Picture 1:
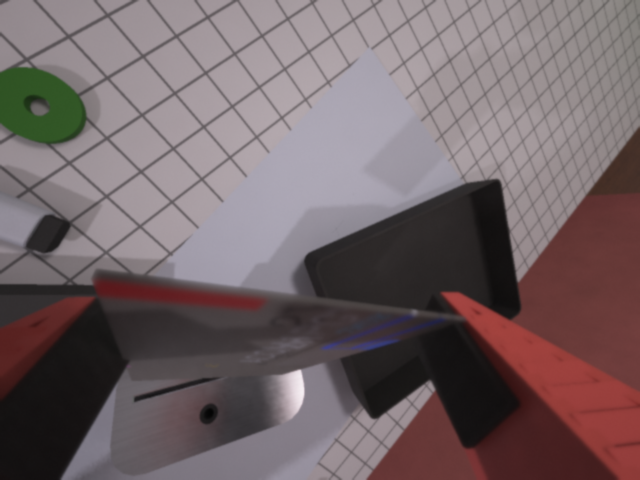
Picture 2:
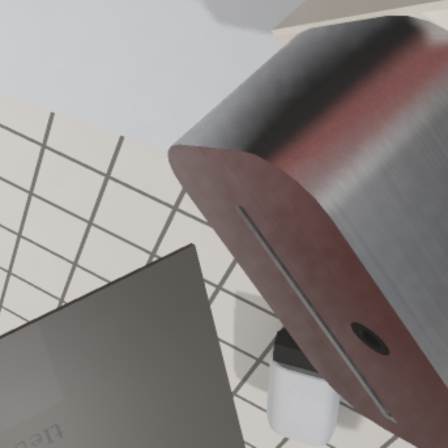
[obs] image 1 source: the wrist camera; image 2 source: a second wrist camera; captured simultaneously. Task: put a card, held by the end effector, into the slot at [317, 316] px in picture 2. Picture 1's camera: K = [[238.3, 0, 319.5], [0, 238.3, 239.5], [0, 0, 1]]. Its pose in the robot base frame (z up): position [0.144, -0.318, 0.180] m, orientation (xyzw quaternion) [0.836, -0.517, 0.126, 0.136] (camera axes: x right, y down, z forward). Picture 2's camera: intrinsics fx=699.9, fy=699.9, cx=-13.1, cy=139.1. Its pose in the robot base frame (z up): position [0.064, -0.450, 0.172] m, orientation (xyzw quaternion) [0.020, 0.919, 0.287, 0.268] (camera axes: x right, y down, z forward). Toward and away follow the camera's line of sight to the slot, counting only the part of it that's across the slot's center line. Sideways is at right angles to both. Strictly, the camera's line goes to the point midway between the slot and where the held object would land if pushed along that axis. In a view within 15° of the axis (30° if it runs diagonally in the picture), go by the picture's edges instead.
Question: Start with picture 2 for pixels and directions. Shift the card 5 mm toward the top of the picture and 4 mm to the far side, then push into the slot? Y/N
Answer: No. That move goes the wrong way. Tilt the card's tail end 13.6° toward the bottom of the picture and 9.9° to the far side, pivoting on its tip. Roll it 11.7° counterclockwise, as seen from its tail end. Move the card 5 mm toward the bottom of the picture and 4 mm to the far side. Then slide it straight in.
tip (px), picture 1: x=217, y=376
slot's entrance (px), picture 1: x=207, y=379
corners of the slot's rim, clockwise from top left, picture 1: x=134, y=396, x=268, y=360, x=269, y=365, x=134, y=402
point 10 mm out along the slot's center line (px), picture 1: x=204, y=379
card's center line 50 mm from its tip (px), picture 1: x=262, y=352
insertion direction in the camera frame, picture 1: [-0.25, 0.49, 0.83]
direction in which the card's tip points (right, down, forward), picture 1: [-0.51, 0.51, 0.69]
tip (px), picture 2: x=225, y=368
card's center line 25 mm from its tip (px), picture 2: x=106, y=431
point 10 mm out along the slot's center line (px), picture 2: x=280, y=352
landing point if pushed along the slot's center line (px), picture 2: x=302, y=293
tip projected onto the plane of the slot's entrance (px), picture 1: x=222, y=377
